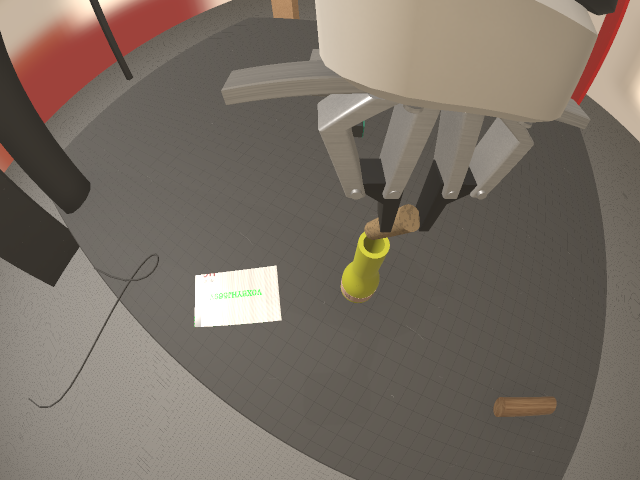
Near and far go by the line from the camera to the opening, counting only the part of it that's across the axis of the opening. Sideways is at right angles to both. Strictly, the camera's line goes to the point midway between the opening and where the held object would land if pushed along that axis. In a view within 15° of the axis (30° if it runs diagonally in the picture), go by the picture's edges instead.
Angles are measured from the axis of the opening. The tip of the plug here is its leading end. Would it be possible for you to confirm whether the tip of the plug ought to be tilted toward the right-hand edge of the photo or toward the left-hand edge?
It ought to be tilted toward the right-hand edge.
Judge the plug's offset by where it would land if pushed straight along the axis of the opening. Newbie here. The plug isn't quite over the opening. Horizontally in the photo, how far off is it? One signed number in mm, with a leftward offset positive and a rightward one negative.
+3 mm
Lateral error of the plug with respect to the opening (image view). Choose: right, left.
Left
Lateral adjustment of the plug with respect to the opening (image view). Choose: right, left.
Right
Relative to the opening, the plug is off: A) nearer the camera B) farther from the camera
B
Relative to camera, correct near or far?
Near
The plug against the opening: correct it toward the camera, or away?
toward the camera
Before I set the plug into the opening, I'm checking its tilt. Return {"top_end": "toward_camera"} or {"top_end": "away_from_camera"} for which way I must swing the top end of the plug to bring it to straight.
{"top_end": "away_from_camera"}
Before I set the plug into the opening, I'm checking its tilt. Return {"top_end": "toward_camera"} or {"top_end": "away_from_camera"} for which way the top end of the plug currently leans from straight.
{"top_end": "toward_camera"}
